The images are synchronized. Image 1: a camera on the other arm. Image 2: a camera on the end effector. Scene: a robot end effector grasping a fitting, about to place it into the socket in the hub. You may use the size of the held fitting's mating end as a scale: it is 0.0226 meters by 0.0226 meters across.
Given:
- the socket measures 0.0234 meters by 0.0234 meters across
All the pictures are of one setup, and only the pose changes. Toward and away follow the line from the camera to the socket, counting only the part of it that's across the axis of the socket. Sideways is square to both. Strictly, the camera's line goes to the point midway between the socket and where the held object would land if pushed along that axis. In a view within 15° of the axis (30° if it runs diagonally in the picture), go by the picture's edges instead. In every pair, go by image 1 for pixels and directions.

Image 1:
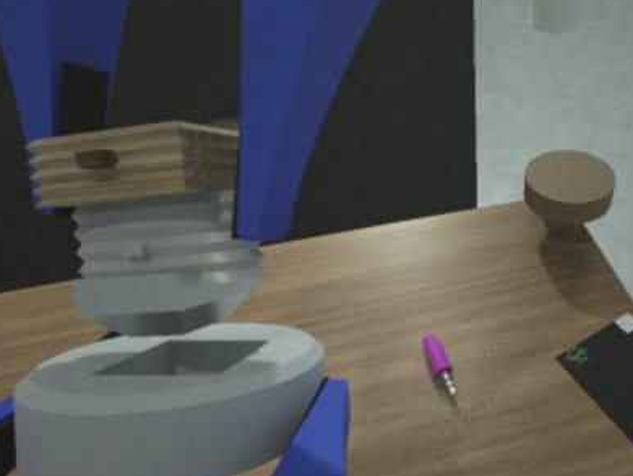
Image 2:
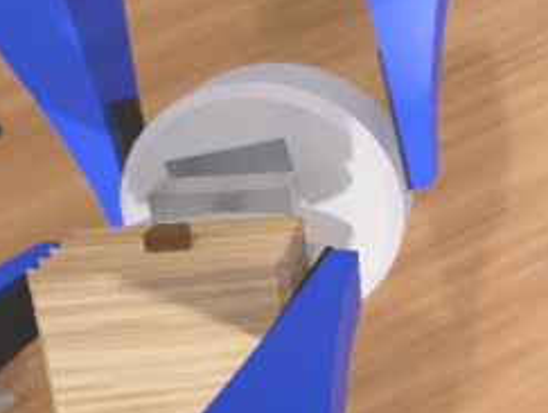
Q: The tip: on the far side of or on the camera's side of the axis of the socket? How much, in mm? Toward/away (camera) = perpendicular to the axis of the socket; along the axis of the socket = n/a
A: 2.1 mm to the far side
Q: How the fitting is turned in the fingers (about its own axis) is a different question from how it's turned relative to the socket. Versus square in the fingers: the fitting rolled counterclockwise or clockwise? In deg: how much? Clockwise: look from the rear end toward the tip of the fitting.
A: 1° counterclockwise
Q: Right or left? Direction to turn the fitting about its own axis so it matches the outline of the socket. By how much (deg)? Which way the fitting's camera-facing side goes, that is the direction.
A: 11° right
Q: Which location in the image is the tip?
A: [179, 328]
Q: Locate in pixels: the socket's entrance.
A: [190, 355]
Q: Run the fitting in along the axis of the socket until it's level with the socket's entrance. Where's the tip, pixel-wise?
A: [179, 354]

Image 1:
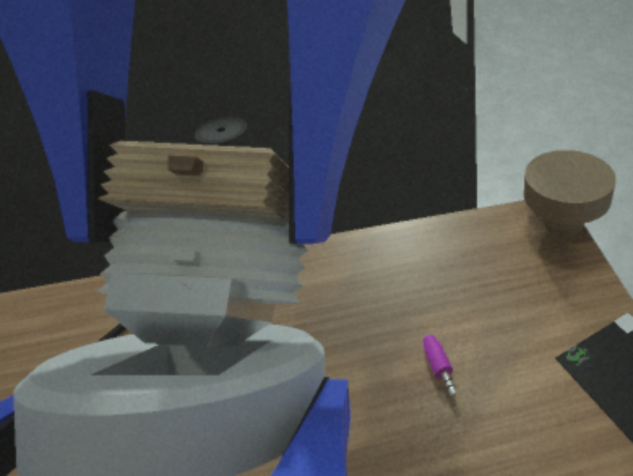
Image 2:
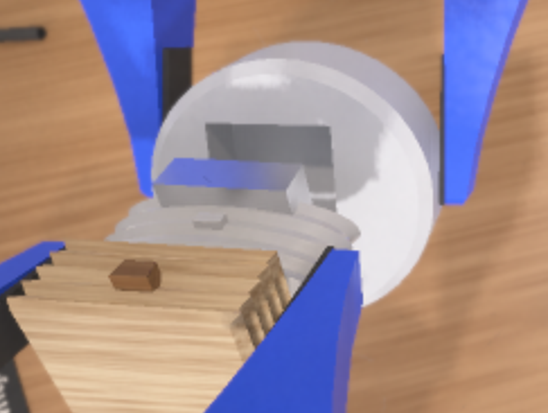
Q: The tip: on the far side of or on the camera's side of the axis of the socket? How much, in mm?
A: 0.2 mm to the far side
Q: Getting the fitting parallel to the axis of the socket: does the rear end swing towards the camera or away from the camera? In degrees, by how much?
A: 13° towards
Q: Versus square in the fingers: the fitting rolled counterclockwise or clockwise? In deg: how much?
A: 0°
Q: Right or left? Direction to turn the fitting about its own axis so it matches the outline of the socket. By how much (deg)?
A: 0°
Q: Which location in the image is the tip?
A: [191, 345]
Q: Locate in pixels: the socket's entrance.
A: [190, 355]
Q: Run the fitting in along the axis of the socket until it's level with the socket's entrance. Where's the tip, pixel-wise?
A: [191, 355]
